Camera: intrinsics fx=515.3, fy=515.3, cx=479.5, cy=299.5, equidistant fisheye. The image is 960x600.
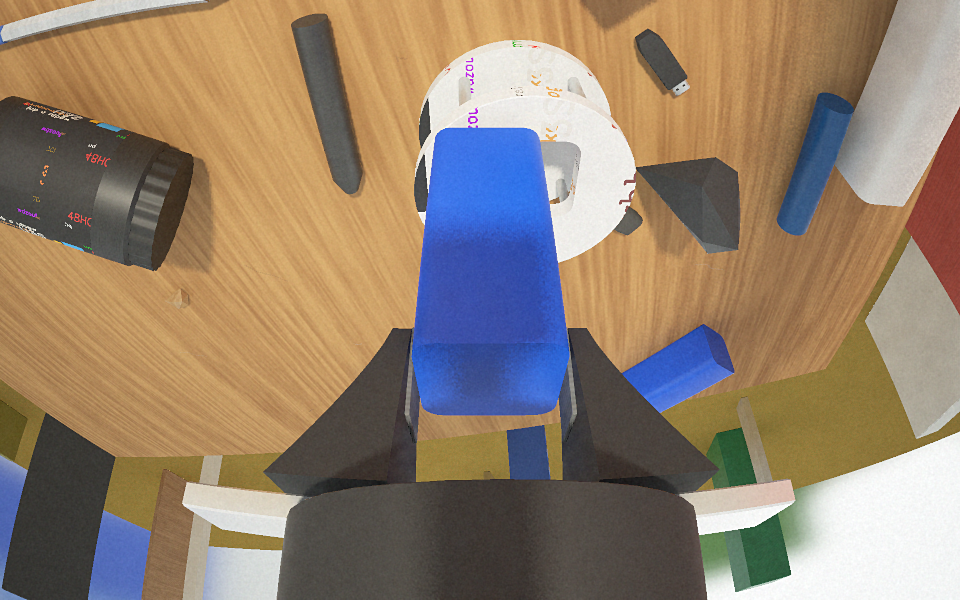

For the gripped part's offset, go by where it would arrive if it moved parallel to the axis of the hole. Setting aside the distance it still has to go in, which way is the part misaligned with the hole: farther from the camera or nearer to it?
Nearer
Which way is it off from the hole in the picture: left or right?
Left
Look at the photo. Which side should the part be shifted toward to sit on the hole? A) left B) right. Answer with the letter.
B
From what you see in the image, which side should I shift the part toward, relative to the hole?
The right
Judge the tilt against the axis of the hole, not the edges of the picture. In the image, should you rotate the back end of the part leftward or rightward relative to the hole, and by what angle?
Rightward, 2.5°
